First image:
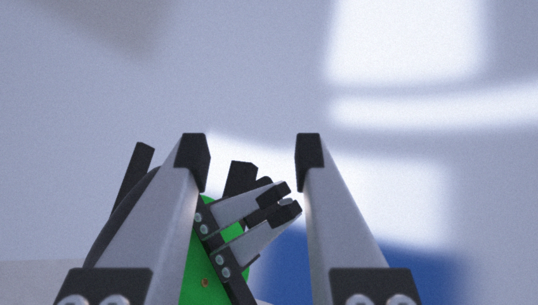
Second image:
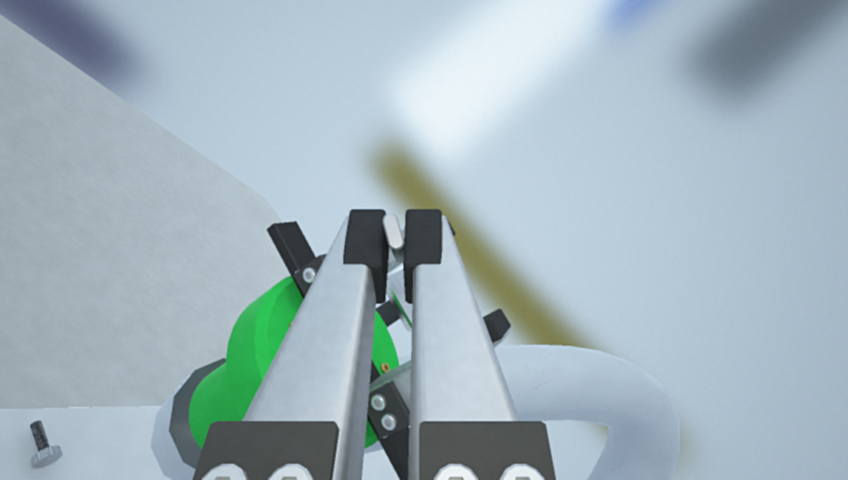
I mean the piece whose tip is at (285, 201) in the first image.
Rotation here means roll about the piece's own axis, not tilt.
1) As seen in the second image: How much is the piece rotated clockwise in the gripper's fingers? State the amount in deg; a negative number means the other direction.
-15
